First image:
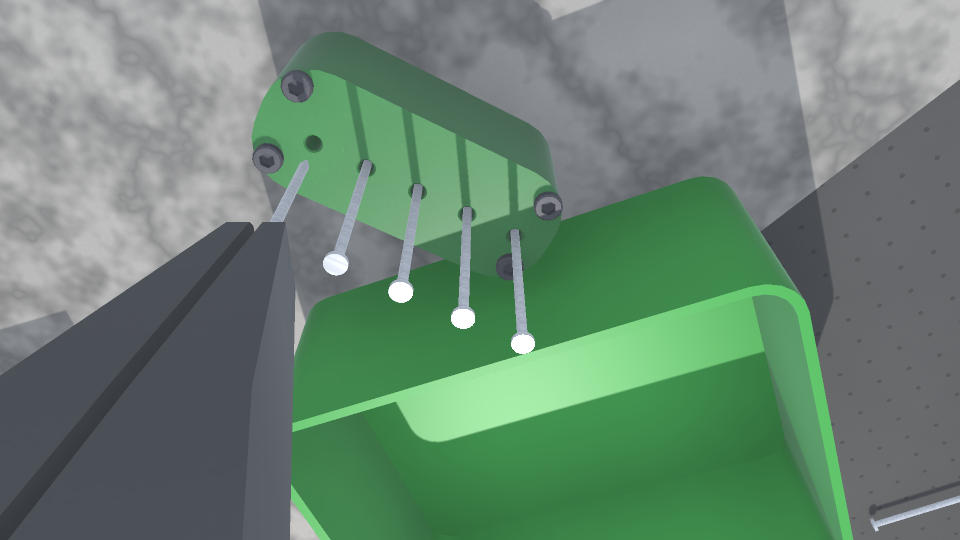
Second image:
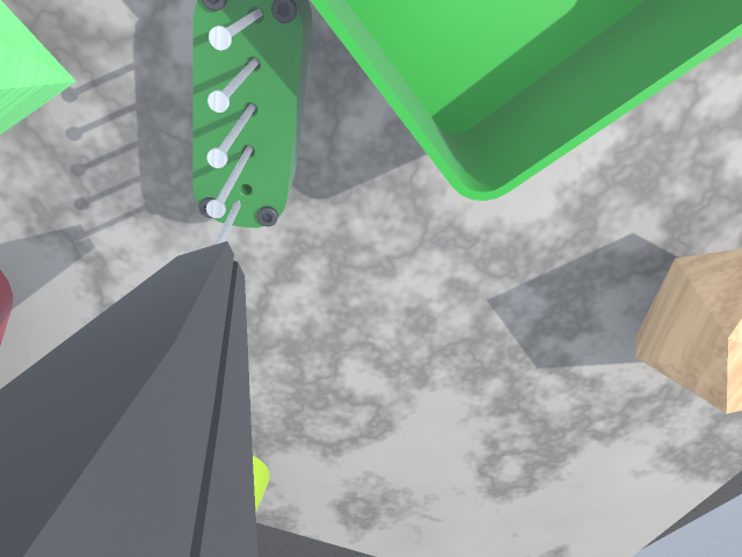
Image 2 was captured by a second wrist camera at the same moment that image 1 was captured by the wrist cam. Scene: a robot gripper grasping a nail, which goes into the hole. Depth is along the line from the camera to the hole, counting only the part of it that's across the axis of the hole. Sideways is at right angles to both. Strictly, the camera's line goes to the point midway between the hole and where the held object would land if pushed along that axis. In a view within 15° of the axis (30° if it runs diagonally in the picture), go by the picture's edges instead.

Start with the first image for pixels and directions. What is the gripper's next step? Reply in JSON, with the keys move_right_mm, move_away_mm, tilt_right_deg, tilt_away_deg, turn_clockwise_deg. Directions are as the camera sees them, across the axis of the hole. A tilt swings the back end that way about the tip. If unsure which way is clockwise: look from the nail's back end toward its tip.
{"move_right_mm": -0.4, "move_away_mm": 0.3, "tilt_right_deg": 0, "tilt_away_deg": 0, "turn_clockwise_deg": 0}
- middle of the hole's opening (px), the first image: (313, 143)
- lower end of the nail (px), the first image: (307, 160)
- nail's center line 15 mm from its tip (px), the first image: (291, 191)
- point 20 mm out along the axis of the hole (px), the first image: (293, 182)
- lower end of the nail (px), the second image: (239, 200)
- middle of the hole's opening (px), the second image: (245, 190)
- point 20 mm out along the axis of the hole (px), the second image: (232, 217)
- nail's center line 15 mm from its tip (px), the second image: (228, 223)
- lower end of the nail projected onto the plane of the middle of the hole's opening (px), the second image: (245, 188)
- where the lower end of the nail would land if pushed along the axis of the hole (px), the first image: (315, 143)
